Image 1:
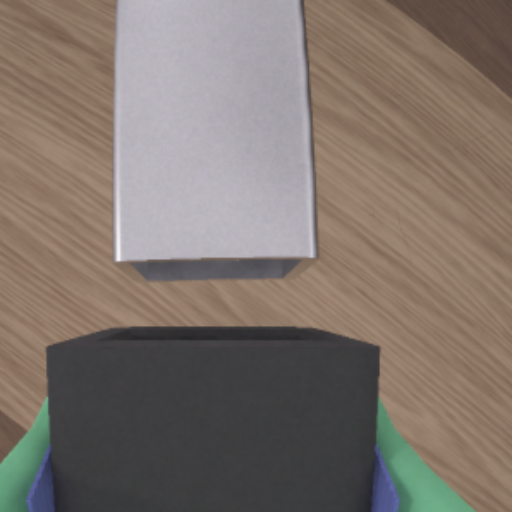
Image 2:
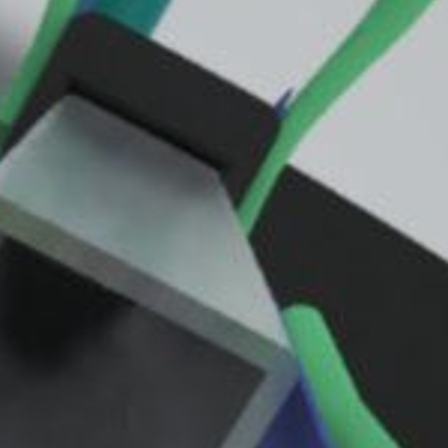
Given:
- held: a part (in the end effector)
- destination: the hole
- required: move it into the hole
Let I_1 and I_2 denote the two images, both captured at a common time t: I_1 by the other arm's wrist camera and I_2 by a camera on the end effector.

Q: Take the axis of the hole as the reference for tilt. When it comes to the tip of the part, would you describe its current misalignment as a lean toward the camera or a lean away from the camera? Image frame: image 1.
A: Toward
